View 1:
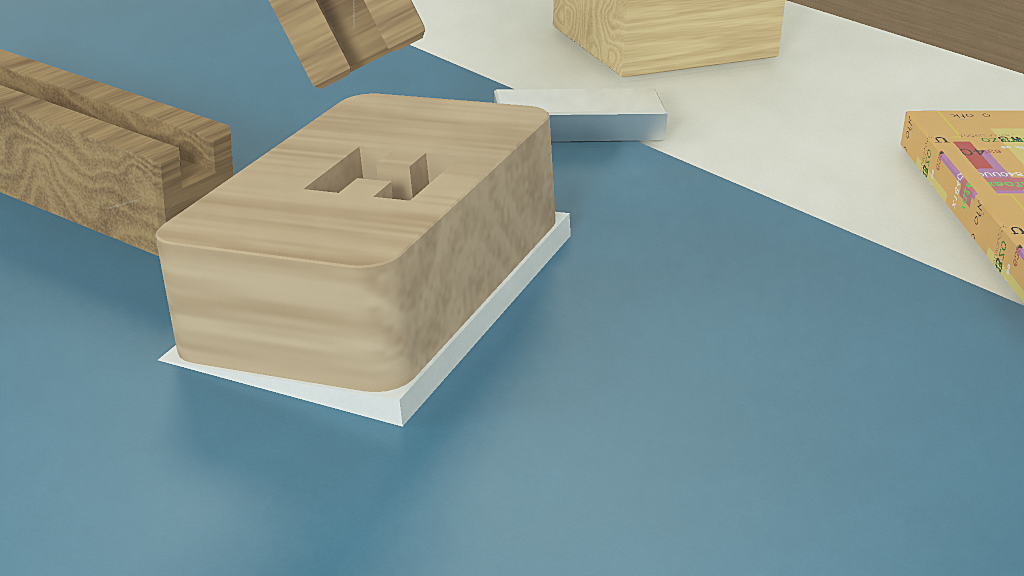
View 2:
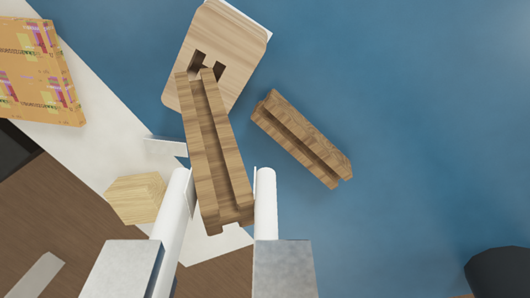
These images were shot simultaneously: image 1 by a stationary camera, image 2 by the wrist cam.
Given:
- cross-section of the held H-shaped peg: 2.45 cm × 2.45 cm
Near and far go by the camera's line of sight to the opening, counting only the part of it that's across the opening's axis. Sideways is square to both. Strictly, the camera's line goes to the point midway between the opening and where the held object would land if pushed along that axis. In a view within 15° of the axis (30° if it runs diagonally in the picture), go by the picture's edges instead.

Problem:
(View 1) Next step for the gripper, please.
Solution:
Tilt the held H-shaped peg's back end 21° right and 15° closer to the camera, pivoting on its leading end. Twist it 31° clockwise, as seen from its back end. Move the held H-shaped peg 0.5 mm left and 0.8 mm farther from the camera. Then push it straight in.
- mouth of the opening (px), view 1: (383, 172)
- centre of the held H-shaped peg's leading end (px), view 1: (373, 60)
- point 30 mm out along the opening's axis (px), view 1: (368, 34)
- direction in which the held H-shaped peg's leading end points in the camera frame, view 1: [0.44, 0.87, 0.22]
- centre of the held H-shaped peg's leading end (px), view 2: (195, 84)
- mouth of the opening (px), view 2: (204, 71)
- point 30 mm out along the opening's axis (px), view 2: (194, 88)
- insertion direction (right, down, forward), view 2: [0.06, -0.60, 0.80]
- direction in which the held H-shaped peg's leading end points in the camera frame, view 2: [-0.30, -0.75, 0.59]
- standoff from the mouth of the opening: 24.9 mm
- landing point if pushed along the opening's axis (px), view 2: (203, 70)
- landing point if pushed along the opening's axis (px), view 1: (386, 173)
